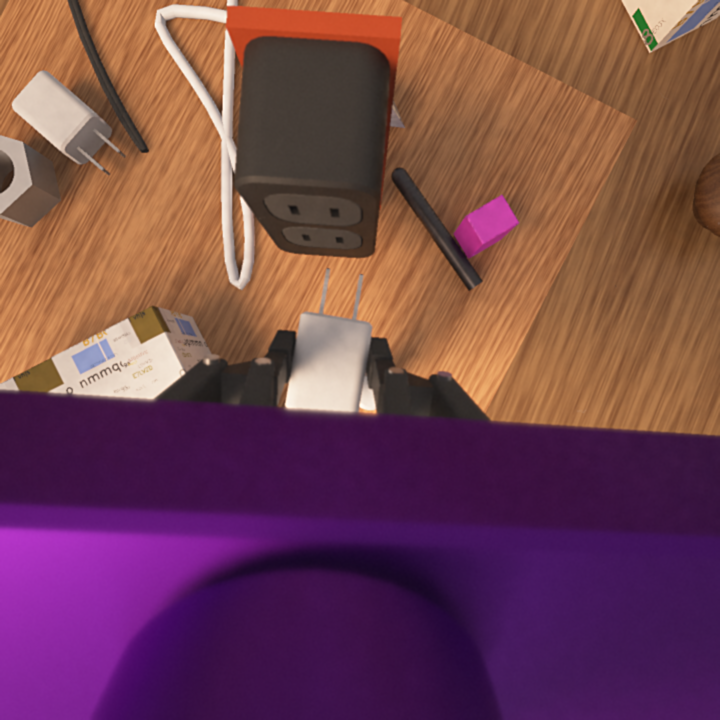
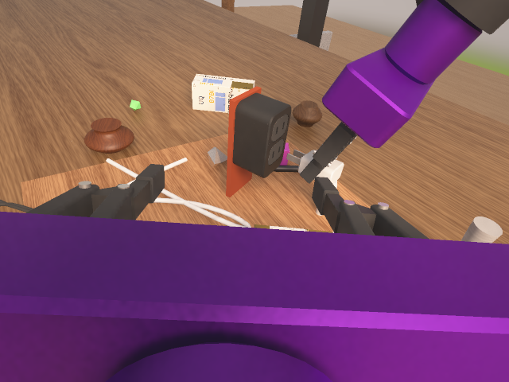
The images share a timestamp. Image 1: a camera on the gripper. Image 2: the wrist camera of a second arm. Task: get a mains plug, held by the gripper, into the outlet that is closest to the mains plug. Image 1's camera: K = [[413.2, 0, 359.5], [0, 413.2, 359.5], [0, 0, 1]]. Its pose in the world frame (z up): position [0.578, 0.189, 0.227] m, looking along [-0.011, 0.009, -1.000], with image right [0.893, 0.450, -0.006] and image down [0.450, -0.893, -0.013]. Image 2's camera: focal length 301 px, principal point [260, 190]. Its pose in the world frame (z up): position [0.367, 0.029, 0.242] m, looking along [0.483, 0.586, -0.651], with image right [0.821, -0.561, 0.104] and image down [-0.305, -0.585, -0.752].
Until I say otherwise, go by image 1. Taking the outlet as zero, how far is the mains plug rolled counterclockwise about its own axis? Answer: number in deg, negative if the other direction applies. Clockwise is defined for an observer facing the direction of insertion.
-4
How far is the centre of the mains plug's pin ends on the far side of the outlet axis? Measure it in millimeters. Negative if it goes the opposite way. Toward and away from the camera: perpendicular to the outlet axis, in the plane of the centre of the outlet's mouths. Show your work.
Image 1: tip at [344, 273], outlet at [323, 239]
Image 2: tip at [290, 153], outlet at [276, 152]
Let g be the gap along the axis, d the offset away from image 1's camera, and s the offset to the right in image 1
s ≈ 9.2 mm
In image 1 it looks 11.7 mm out along the axis: 0.96 g + 0.29 d - 0.01 s = 11.7
In image 2 it looks -4.2 mm across the axis (down is positive): 0.86 d - 0.51 s = -4.2
Solving: g = 12.1 mm, d = 0.6 mm
Final answer: 0.6
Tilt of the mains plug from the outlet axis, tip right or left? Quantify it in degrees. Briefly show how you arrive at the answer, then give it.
Tip at [344, 273]
50 mm back along its center line: [323, 402]
If it were straight, that would be at [335, 402]
The difference has a component of 11.9 px left
At about 2.64 px/mm, that's 11.9 / 2.64 = 4.5 mm
Its tail end leans asin(4.5 / 50) = 5° that way, so its tip points right
Final answer: right, 5°
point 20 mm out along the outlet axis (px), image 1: [319, 291]
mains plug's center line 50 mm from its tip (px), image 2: [333, 173]
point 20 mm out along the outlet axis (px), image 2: [293, 159]
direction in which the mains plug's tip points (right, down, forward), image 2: [-0.79, -0.43, 0.44]
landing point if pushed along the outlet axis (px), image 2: [280, 149]
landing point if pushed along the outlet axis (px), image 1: [347, 241]
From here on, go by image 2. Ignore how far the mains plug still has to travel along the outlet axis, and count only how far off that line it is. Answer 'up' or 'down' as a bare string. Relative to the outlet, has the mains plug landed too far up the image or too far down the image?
up
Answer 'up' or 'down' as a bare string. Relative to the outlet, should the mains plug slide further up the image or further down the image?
down
